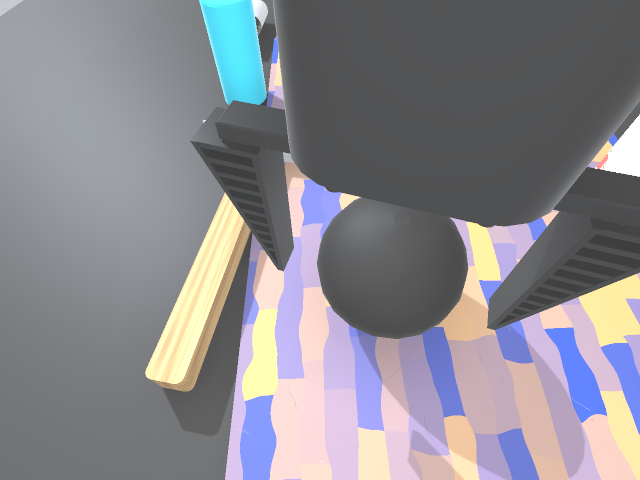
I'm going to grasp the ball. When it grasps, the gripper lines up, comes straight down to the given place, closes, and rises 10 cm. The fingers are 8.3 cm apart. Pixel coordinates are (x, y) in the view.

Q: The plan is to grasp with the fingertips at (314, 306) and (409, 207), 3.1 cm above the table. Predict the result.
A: It's held firmly, and lifts cleanly.
